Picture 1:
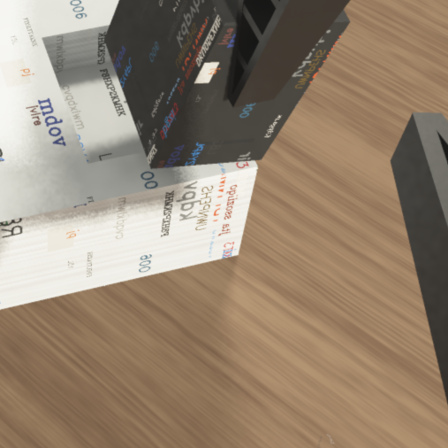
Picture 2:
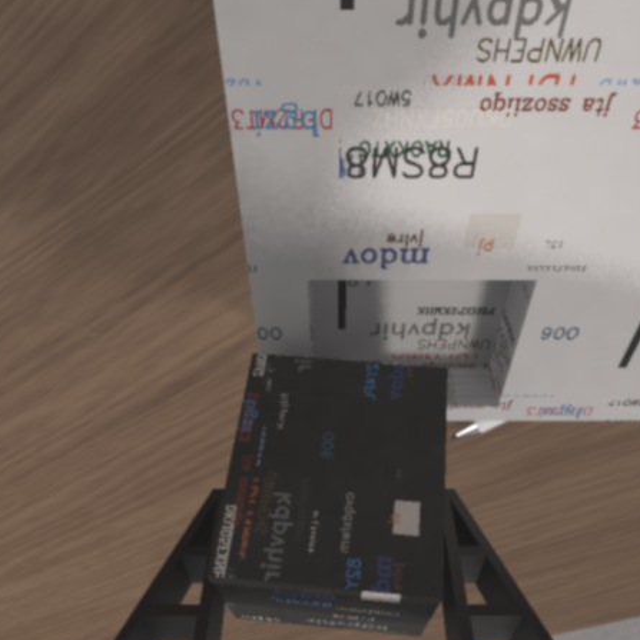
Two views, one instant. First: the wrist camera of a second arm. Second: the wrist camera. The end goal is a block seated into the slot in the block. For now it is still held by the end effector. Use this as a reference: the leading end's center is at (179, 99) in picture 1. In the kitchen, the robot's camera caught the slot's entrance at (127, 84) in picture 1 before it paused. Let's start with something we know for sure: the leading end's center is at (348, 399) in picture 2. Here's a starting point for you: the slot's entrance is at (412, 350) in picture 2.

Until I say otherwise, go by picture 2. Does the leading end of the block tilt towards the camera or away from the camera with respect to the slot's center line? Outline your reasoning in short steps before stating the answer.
Leading end at (348, 399)
50 mm back along its center line: (328, 574)
If it were straight, that would be at (352, 556)
The difference has a component of 22.3 px away from the camera
At about 2.29 px/mm, that's 22.3 / 2.29 = 9.7 mm
Its tail end leans asin(9.7 / 50) = 11° that way, so its leading end points towards the camera
So: towards

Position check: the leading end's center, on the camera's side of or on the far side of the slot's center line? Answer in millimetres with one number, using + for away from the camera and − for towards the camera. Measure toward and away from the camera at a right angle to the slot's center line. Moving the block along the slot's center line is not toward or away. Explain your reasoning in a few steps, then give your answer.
Picture 2: leading end at (348, 399), slot at (412, 350)
Picture 1: leading end at (179, 99), slot at (127, 84)
Let g be the gap along the axis, d the offset away from picture 2's camera, and s the offset to the right in picture 2
s ≈ -18.2 mm
In picture 2 it looks 10.1 mm out along the axis: 0.63 g + 0.78 d + 0.07 s = 10.1
In picture 1 it looks 15.7 mm across the axis (right is positive): 0.89 d - 0.46 s = 15.7
Solving: g = 7.9 mm, d = 8.2 mm
So: 8.2

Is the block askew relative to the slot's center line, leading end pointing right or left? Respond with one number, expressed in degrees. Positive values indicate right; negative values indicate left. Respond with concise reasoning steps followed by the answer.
Leading end at (348, 399)
50 mm back along its center line: (328, 574)
If it were straight, that would be at (352, 556)
The difference has a component of 28.1 px left
At about 4.38 px/mm, that's 28.1 / 4.38 = 6.4 mm
Its tail end leans asin(6.4 / 50) = 7° that way, so its leading end points right
So: 7

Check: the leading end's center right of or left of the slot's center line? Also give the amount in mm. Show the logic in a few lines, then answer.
Leading end at (348, 399), slot at (412, 350)
Gap along the axis ≈ 7.9 mm
Pushed straight in, it lands at (348, 380)
Its miss has a component of 66.8 px left
Scale that way ≈ 3.67 px/mm
Offset = 66.8 / 3.67 = 18.2 mm
So: left, 18.2 mm
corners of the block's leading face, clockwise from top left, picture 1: (105, 42), (204, 38), (258, 159), (151, 168)
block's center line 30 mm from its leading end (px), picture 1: (214, 29)
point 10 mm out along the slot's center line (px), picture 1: (128, 61)
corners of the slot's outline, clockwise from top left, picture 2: (307, 280), (537, 279), (498, 406), (312, 406)
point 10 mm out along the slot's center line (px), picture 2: (416, 374)
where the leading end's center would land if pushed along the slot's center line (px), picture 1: (177, 117)

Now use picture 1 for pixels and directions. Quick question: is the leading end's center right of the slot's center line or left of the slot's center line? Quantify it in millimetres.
right, 16.2 mm

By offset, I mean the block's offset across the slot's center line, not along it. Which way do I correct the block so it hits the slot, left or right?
left
